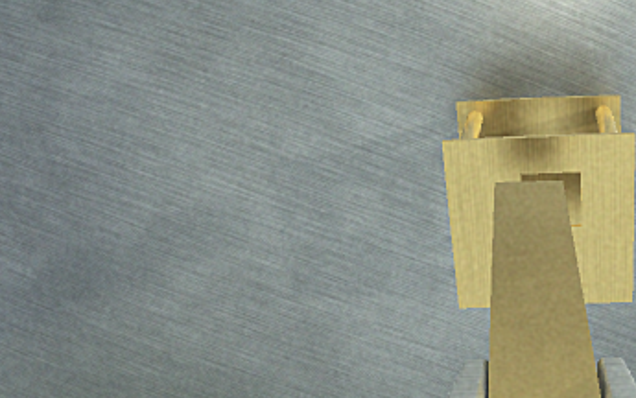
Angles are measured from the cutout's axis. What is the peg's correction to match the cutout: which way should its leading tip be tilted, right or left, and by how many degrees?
Right, 2 degrees
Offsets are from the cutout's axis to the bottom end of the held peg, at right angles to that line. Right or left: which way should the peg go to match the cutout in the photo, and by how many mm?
Right, 5.7 mm
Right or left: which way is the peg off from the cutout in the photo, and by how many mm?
Left, 5.7 mm
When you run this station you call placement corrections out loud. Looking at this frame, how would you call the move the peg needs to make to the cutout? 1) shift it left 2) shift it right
2
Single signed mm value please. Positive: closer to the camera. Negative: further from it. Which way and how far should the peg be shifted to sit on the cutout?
-8.2
